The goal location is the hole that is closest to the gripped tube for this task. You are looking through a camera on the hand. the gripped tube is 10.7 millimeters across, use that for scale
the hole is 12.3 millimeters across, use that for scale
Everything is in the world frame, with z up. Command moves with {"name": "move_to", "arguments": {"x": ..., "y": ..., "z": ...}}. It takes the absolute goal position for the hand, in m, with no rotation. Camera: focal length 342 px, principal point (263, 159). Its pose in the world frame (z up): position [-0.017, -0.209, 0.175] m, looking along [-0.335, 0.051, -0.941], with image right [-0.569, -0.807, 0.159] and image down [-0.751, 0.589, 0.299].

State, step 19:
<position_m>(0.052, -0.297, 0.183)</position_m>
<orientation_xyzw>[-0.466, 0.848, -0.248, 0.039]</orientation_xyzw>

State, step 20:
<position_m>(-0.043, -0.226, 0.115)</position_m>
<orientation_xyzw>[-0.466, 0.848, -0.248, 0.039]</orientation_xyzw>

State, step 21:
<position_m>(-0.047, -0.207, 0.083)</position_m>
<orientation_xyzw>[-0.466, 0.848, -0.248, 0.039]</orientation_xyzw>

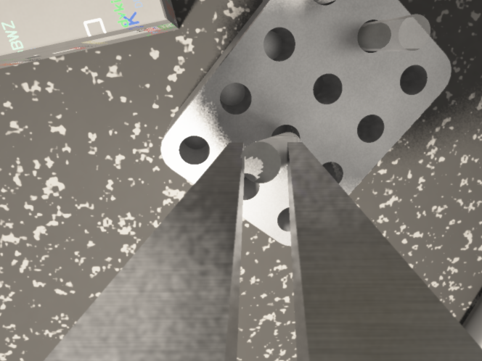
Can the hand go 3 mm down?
{"name": "move_to", "arguments": {"x": -0.047, "y": -0.207, "z": 0.080}}
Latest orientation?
[-0.466, 0.848, -0.248, 0.039]
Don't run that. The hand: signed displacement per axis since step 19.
(-0.099, 0.090, -0.100)
